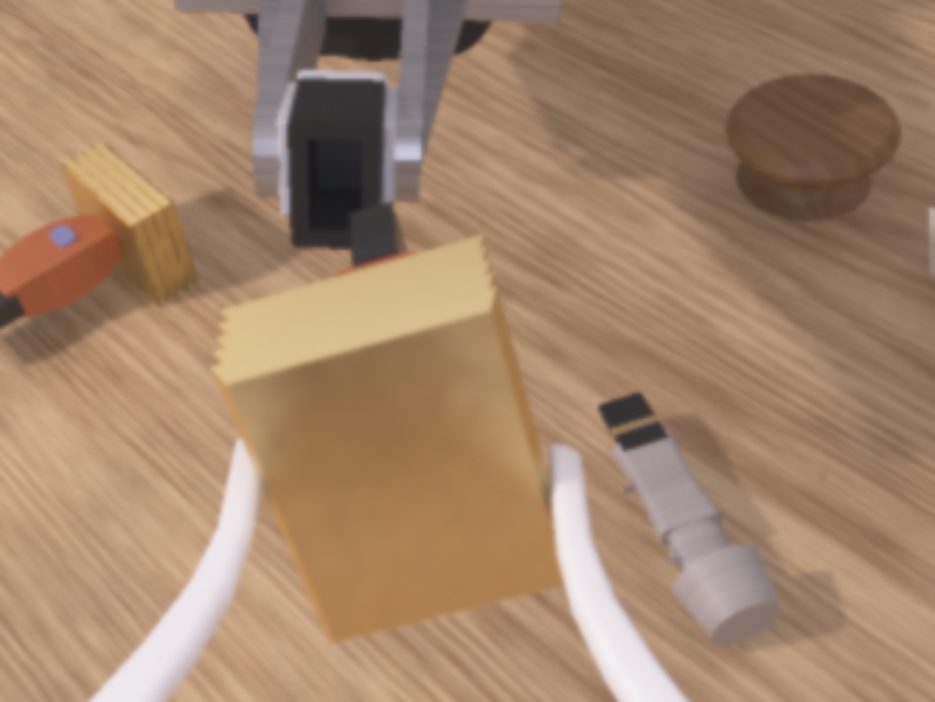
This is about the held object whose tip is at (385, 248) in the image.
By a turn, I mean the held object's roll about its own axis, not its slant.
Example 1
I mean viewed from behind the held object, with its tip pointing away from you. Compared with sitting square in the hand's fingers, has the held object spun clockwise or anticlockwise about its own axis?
Anticlockwise
